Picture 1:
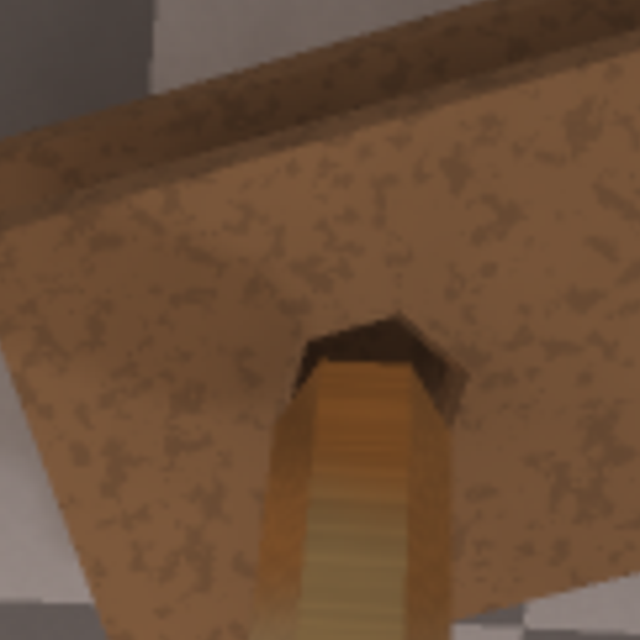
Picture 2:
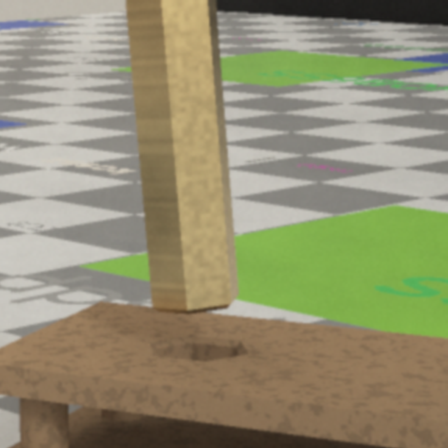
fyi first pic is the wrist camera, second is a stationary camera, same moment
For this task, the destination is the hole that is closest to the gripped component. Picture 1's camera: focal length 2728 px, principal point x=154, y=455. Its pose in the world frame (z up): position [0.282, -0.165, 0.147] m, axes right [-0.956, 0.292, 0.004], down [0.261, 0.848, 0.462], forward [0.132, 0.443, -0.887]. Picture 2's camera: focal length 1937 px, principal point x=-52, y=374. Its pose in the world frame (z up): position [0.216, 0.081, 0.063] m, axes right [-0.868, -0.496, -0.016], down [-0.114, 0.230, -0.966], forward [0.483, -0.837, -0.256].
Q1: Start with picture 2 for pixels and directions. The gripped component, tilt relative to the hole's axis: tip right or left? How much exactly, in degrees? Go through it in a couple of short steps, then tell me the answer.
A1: Tip at x=196, y=306
20 mm back along its center line: x=180, y=111
If it were straight, that would be at x=199, y=110
The difference has a component of 19.6 px left
At about 10.07 px/mm, that's 19.6 / 10.07 = 1.9 mm
Its back end leans asin(1.9 / 20) = 5° that way, so its tip points right
So: right, 5 degrees
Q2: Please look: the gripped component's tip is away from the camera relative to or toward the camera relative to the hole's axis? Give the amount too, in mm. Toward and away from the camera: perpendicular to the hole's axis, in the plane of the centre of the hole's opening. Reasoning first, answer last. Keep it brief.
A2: Picture 2: tip at x=196, y=306, hole at x=198, y=348
Picture 1: tip at x=362, y=425, hole at x=370, y=399
Let g be the gap along the axis, d the offset away from picture 2's camera, and s the offset to the right in picture 2
s ≈ -0.3 mm
In picture 2 it looks 4.3 mm out along the axis: 0.97 g + 0.24 d = 4.3
In picture 1 it looks 1.3 mm out along the axis: 0.45 g - 0.78 d - 0.43 s = 1.3
Solving: g = 4.2 mm, d = 0.9 mm
So: away, 0.9 mm
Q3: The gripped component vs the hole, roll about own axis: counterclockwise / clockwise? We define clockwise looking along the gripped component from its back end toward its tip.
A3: clockwise
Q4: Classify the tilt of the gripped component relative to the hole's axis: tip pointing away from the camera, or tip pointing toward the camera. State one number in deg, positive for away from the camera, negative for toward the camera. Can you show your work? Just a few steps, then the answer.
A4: If it were straight, the gripped component would be seen about 77° from end-on
It's seen about 79° from end-on
Its back end leans 79 - 77 = 2° away from the camera, so its tip points toward the camera
So: -2
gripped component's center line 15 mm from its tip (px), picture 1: x=354, y=573
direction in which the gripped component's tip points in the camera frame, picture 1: [0.09, -0.49, 0.87]
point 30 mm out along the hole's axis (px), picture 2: x=203, y=52
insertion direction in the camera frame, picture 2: [0.02, 0.97, 0.26]
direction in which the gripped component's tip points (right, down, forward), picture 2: [0.11, 0.97, 0.21]
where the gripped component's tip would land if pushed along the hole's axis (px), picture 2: x=195, y=345
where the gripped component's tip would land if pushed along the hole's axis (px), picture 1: x=357, y=390
